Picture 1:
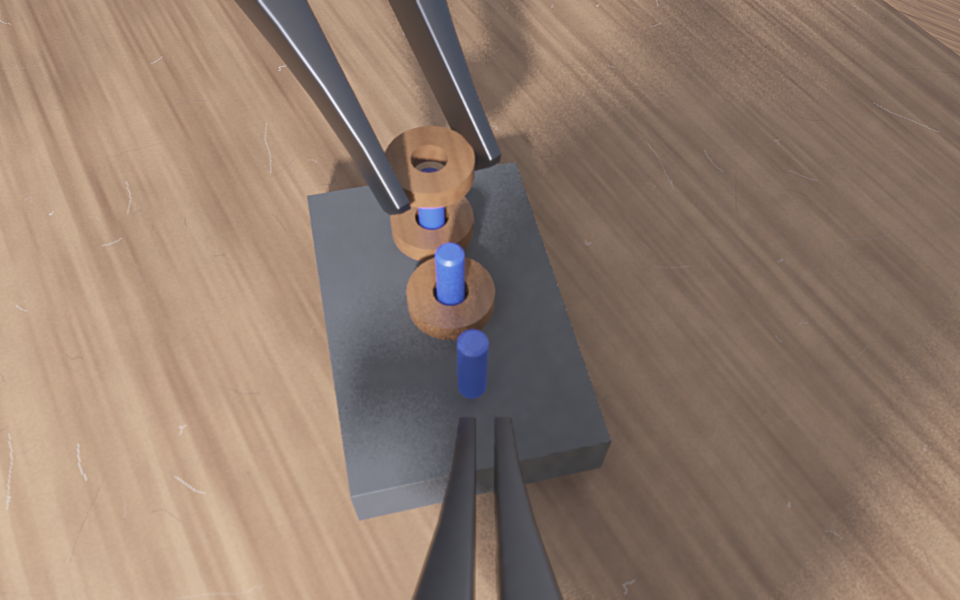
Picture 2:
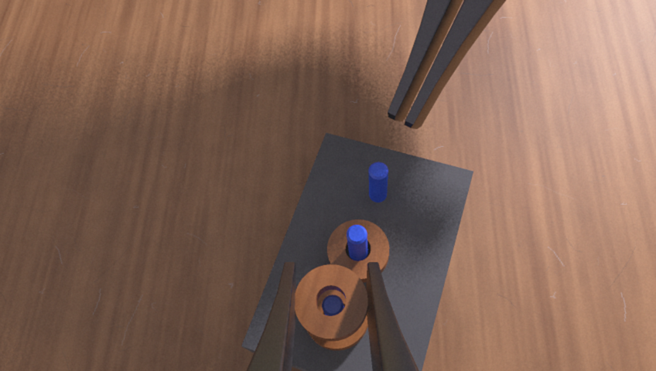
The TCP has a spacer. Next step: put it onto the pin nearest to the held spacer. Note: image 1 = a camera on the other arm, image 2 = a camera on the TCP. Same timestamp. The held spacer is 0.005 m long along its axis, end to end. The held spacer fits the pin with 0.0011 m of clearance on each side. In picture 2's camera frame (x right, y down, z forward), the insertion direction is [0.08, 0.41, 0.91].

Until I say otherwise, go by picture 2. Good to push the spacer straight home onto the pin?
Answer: Yes. It's lined up and straight, so guide it straight on.
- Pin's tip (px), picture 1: (429, 175)
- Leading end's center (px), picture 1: (430, 175)
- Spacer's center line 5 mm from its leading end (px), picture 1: (429, 159)
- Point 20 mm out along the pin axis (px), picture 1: (426, 109)
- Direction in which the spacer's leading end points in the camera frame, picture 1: [-0.01, 0.54, 0.84]
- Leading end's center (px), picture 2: (332, 304)
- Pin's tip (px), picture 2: (332, 305)
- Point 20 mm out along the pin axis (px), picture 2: (326, 288)
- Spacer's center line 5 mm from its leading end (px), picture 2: (330, 300)
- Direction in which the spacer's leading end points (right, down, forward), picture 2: [0.08, 0.41, 0.91]
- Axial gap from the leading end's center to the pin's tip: 0.02 cm
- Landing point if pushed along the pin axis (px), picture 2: (332, 304)
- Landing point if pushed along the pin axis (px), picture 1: (430, 175)
